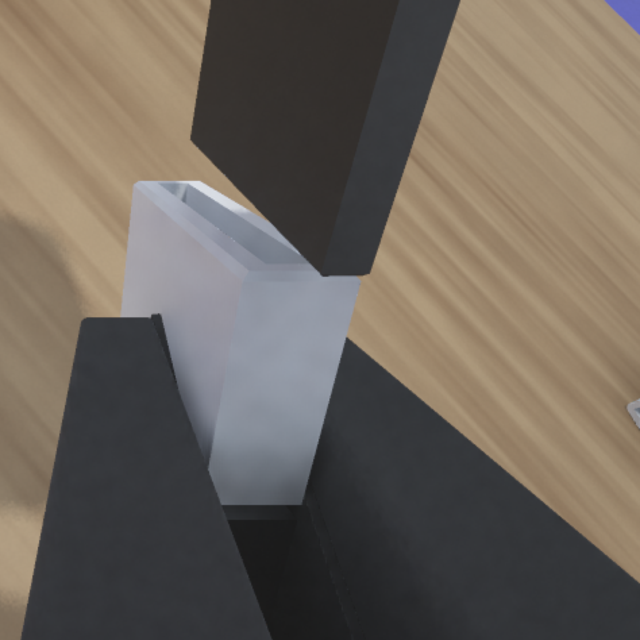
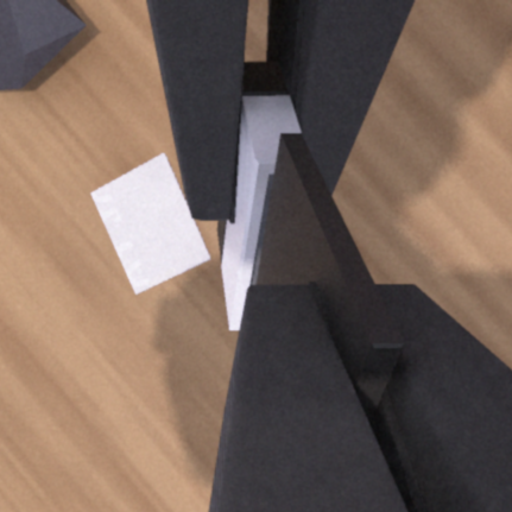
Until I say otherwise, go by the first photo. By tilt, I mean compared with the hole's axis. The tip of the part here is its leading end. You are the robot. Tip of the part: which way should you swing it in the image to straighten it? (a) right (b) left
a
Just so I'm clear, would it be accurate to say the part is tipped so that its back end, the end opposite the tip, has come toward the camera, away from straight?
Yes
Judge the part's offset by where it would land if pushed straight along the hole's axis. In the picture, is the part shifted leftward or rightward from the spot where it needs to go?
It's shifted rightward.
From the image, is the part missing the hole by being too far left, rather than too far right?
No
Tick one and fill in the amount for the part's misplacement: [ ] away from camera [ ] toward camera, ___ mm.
Toward camera, 5.3 mm
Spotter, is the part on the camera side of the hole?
Yes
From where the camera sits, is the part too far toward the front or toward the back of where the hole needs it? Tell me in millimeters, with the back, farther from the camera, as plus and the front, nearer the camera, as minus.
-5.3 mm
